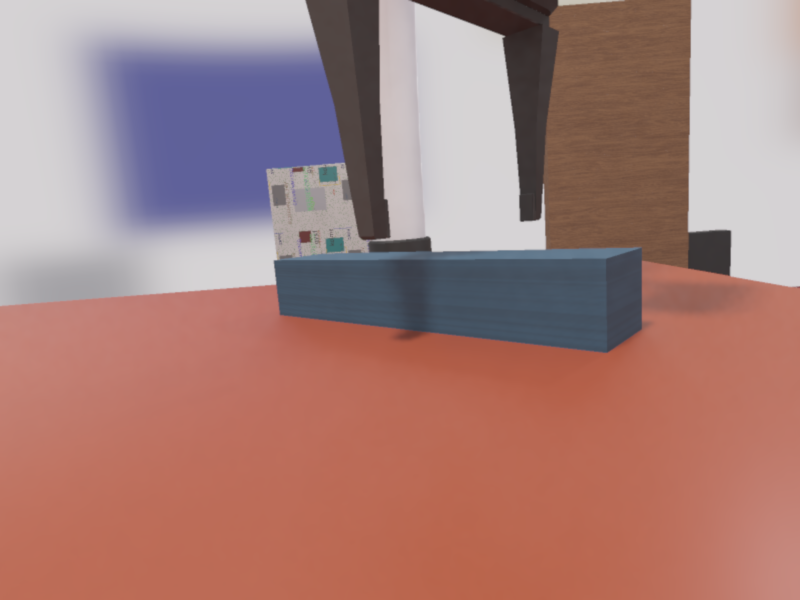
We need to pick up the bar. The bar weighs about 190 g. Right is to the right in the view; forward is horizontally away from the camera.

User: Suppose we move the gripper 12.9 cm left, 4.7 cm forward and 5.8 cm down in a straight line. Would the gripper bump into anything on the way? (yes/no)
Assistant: yes
